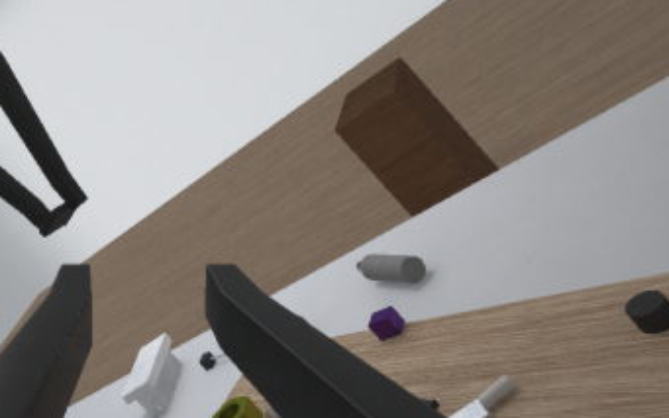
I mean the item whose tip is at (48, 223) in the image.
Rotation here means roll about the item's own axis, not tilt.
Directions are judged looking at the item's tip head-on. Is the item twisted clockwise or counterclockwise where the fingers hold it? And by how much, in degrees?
14 degrees counterclockwise
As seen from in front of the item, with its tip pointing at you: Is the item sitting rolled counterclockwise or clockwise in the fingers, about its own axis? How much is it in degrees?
14 degrees counterclockwise
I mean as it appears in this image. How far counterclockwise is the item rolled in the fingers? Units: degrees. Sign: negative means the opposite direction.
14
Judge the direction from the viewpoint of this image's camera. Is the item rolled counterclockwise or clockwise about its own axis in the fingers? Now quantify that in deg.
14 degrees counterclockwise
